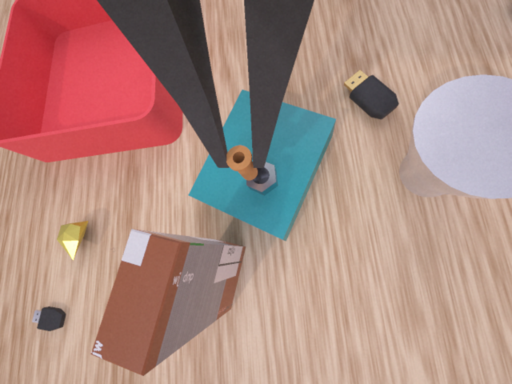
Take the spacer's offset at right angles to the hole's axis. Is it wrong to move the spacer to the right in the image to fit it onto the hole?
No
